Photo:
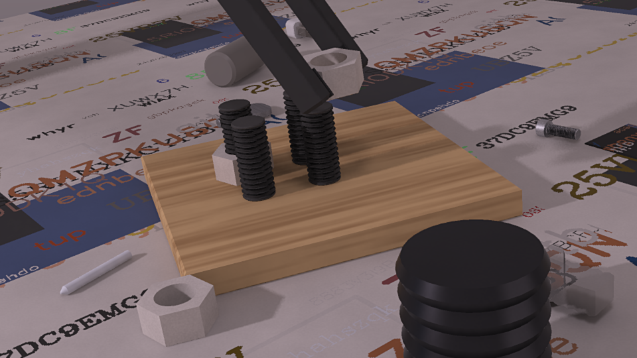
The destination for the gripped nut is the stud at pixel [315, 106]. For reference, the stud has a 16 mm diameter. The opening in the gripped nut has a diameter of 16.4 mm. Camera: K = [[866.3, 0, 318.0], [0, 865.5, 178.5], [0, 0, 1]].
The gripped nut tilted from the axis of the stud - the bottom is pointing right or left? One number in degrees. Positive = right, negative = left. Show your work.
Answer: Bottom at (333, 88)
10 mm back along its center line: (329, 67)
If it were straight, that would be at (330, 66)
The difference has a component of 0.8 px left
At about 2.28 px/mm, that's 0.8 / 2.28 = 0.4 mm
Its back end leans asin(0.4 / 10) = 2° that way, so its bottom points right
Answer: 2
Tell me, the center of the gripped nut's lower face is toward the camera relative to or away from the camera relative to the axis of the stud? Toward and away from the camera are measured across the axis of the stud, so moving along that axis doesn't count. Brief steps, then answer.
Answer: Bottom at (333, 88), stud at (315, 106)
Gap along the axis ≈ 10.5 mm
Pushed straight on, it lands at (335, 110)
Its miss has a component of 6.7 px toward the camera
Scale that way ≈ 0.71 px/mm
Offset = 6.7 / 0.71 = 9.4 mm
Answer: toward
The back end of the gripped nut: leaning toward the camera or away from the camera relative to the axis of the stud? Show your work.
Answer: If it were straight, the gripped nut would be seen about 73° from end-on
It's seen about 69° from end-on
Its back end leans 73 - 69 = 4° toward the camera, so its bottom points away from the camera
Answer: toward
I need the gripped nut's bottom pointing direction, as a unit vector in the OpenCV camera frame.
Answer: [0.15, 0.88, 0.45]
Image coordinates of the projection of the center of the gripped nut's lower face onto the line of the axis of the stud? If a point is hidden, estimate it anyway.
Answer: (313, 84)
